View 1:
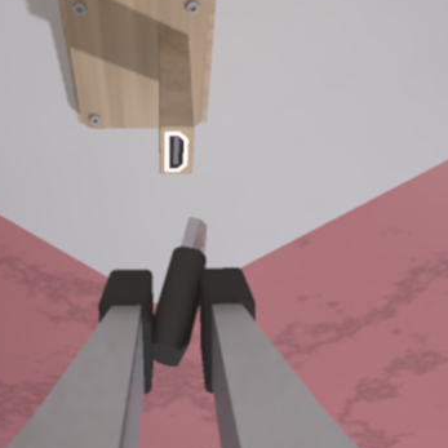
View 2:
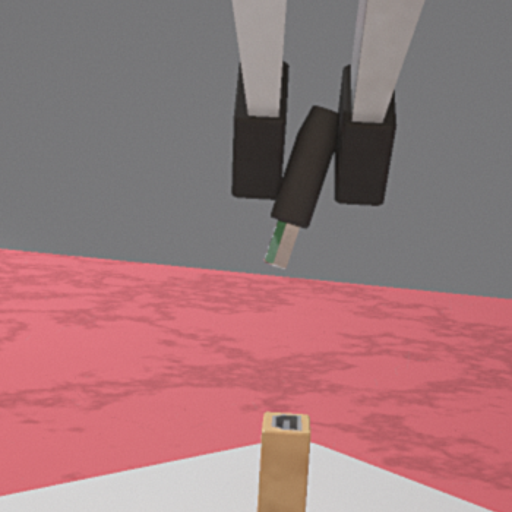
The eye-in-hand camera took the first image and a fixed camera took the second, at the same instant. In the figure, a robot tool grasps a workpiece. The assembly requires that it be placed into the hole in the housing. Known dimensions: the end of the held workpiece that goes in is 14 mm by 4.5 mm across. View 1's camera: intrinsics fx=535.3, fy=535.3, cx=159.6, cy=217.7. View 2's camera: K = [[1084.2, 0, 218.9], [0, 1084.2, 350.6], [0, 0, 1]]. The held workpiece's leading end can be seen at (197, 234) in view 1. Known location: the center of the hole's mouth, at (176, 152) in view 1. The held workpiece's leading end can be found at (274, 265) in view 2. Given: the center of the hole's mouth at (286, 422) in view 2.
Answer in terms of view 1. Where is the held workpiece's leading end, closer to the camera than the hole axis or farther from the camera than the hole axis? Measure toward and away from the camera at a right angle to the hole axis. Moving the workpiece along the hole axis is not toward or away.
Closer

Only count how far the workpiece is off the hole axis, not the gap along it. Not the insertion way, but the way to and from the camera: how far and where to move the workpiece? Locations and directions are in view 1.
4.6 mm farther from the camera

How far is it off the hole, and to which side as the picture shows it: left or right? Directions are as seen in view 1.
4.9 mm to the right

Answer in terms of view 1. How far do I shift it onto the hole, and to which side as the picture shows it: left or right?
4.9 mm to the left

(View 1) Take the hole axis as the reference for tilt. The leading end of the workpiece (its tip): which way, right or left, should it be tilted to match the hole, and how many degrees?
Left, 15°

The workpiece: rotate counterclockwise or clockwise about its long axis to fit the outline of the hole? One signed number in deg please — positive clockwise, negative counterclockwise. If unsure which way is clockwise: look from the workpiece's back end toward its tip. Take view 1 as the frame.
1
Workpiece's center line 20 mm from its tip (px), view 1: (179, 304)
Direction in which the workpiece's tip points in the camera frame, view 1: [0.26, -0.79, 0.56]
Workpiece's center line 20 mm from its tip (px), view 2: (305, 171)
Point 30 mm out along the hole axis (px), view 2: (295, 282)
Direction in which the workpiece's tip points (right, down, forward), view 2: [-0.31, 0.94, 0.12]
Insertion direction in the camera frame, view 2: [-0.05, 0.99, 0.15]
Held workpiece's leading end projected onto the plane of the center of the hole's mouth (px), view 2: (264, 425)
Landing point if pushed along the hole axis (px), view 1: (192, 140)
